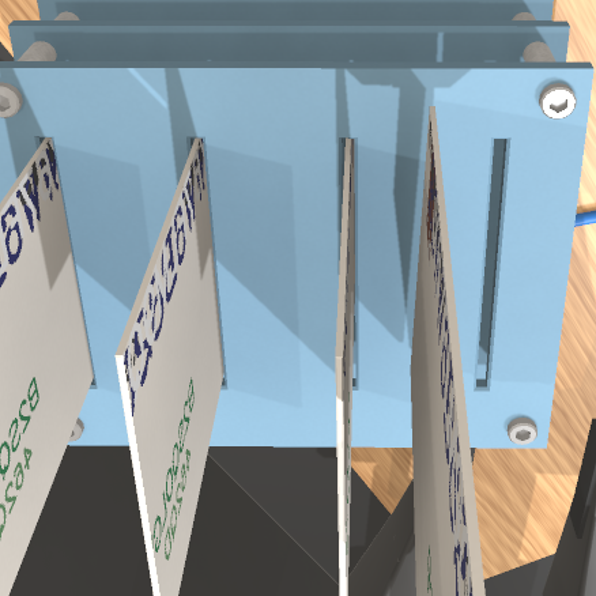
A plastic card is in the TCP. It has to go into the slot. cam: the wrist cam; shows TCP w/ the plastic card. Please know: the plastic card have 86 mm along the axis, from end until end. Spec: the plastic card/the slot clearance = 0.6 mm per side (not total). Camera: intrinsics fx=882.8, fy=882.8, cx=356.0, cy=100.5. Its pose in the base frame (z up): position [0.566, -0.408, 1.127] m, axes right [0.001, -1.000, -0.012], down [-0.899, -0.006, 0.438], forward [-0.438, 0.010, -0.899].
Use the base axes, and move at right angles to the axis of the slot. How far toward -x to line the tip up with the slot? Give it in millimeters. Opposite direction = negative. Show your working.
Move to the right ≈ 11.3 mm, along [0.17, -0.99, 0.00]
Move further from the camera ≈ 10.3 mm, along [-0.99, -0.17, 0.00]
x: 11.3 × 0.17 + 10.3 × -0.99 = -8.3 mm
Answer: 8.3
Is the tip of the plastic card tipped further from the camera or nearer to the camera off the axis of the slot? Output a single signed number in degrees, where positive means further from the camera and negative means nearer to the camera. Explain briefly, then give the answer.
If it were straight, the plastic card would be seen about 35° from end-on
It's seen about 34° from end-on
Its rear end leans 35 - 34 = 1° nearer to the camera, so its tip points further from the camera
Answer: 1
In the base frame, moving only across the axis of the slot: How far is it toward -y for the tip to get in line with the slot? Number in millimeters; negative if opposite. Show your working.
Move to the right ≈ 11.3 mm, along [0.17, -0.99, 0.00]
Move further from the camera ≈ 10.3 mm, along [-0.99, -0.17, 0.00]
y: 11.3 × -0.99 + 10.3 × -0.17 = -12.9 mm
Answer: 12.9
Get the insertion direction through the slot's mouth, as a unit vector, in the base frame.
[0.00, 0.00, -1.00]
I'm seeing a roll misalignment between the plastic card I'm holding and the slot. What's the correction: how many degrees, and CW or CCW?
2° CCW
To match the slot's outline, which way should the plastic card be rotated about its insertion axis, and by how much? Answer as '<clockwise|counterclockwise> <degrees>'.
counterclockwise 2
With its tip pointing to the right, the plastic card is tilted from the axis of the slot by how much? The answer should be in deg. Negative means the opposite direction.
1
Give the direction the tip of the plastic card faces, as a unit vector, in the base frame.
[-0.02, -0.03, -1.00]
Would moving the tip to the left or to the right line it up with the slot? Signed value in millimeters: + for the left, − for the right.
-11.3
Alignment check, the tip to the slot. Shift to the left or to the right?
Right
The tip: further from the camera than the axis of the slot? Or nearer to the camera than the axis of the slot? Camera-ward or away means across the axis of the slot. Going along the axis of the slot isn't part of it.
Nearer
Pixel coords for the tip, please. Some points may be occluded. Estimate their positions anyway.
(421, 245)
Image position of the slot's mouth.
(490, 274)
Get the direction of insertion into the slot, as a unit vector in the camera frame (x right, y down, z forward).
[0.01, -0.44, 0.90]
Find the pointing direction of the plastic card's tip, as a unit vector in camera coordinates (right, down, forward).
[0.04, -0.42, 0.91]
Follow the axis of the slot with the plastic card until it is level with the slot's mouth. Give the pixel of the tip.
(420, 235)
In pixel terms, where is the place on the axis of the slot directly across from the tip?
(492, 284)
